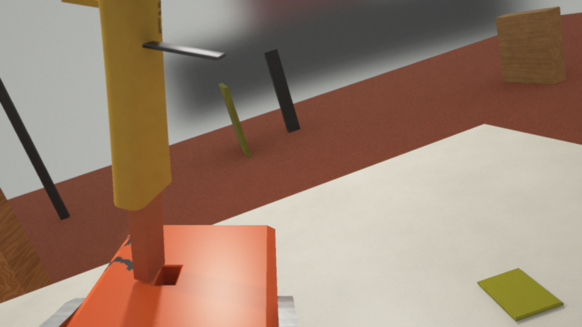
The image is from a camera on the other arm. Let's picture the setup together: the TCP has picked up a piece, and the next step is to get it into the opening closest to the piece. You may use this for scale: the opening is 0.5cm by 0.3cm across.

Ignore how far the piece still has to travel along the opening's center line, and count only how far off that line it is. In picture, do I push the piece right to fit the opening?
Yes
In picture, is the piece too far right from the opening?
No
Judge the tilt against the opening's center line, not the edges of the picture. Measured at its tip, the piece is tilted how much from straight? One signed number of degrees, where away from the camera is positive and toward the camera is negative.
+11°
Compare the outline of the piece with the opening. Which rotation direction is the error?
Clockwise
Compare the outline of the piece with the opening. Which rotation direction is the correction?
Counterclockwise
